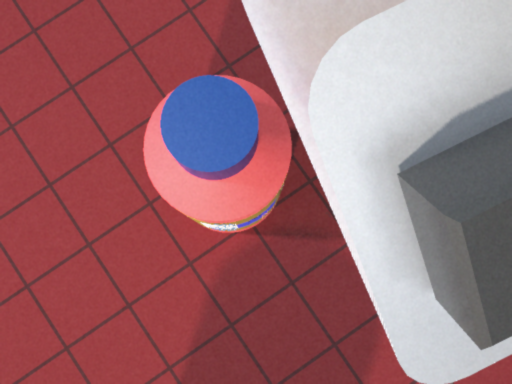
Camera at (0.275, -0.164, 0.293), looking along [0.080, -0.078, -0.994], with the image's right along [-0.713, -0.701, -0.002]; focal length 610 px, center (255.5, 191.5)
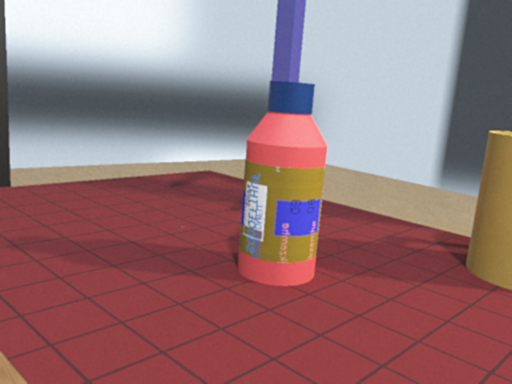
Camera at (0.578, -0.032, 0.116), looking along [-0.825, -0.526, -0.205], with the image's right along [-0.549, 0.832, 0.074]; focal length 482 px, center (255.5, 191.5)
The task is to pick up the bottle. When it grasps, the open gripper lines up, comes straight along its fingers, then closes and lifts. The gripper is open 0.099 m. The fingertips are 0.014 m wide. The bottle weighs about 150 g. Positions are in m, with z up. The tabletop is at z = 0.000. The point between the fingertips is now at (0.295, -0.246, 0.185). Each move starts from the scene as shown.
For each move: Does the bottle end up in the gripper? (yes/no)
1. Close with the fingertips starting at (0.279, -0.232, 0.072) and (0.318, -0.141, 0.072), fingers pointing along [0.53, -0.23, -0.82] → yes
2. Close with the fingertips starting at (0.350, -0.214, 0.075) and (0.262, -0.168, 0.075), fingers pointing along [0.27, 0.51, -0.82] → yes
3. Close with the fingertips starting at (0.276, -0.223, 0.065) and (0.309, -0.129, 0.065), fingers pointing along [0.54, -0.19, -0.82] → no
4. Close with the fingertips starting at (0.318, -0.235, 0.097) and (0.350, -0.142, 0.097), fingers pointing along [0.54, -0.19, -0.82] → yes
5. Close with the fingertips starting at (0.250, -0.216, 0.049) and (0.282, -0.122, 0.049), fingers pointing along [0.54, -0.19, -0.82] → no
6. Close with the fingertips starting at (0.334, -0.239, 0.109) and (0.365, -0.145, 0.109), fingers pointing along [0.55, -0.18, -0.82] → no
